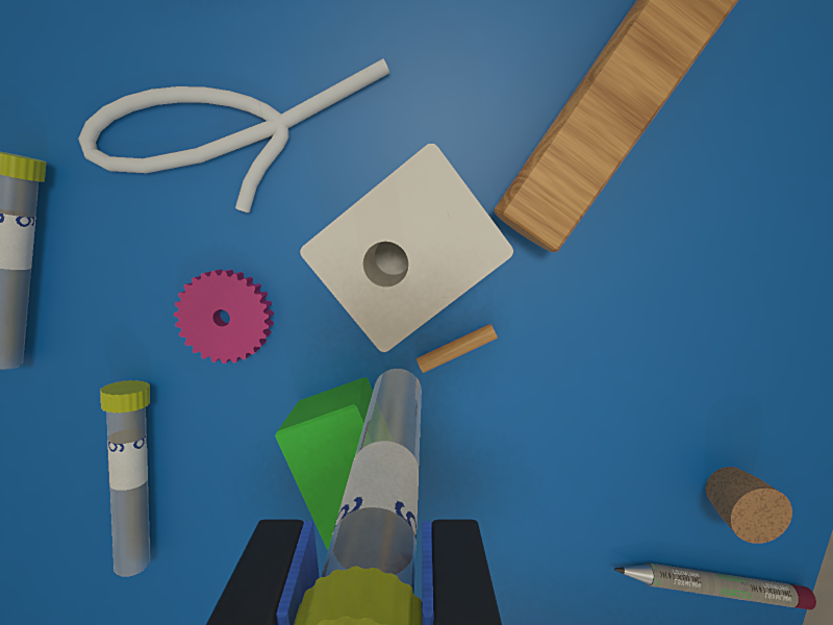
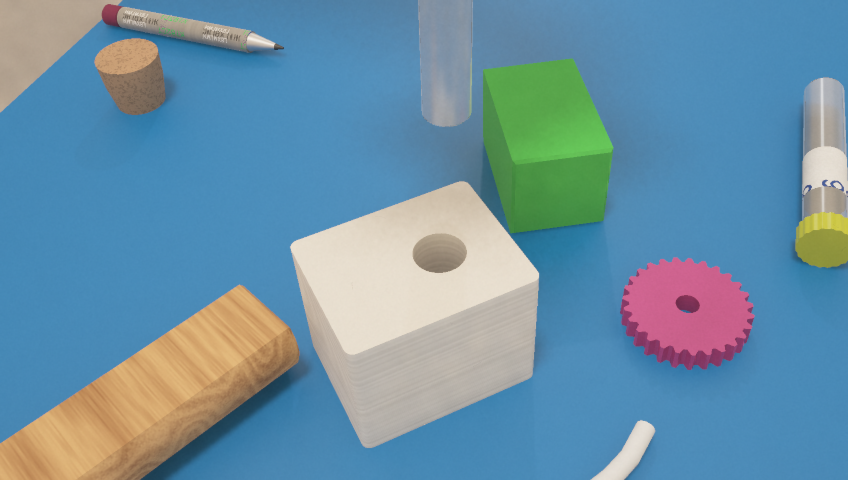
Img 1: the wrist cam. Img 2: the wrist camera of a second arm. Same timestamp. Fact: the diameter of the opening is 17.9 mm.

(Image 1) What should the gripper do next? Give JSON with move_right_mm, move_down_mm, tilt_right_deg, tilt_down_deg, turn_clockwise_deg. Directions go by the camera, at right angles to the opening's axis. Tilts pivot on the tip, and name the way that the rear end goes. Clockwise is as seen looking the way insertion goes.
{"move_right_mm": -5.6, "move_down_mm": -43.0, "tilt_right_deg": 1, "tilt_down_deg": -3, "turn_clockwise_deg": 0}
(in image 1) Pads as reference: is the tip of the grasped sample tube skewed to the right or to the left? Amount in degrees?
1° right
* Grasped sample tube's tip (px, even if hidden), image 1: [398, 389]
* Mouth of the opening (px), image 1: [385, 264]
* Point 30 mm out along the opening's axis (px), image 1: [378, 272]
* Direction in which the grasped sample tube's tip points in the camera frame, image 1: [0.01, -0.24, 0.97]
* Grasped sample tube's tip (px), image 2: [446, 114]
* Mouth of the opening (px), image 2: [439, 252]
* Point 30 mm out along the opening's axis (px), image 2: [435, 184]
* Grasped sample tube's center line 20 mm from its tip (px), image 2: [446, 62]
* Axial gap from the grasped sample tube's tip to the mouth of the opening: 23 mm
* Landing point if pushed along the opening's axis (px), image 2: [448, 165]
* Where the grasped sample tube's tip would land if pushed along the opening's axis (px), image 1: [401, 369]
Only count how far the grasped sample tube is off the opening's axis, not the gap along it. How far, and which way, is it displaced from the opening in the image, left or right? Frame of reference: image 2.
5 mm right
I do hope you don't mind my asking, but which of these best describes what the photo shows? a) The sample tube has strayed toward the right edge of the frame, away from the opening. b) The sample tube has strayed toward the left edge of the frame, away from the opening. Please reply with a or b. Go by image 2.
a
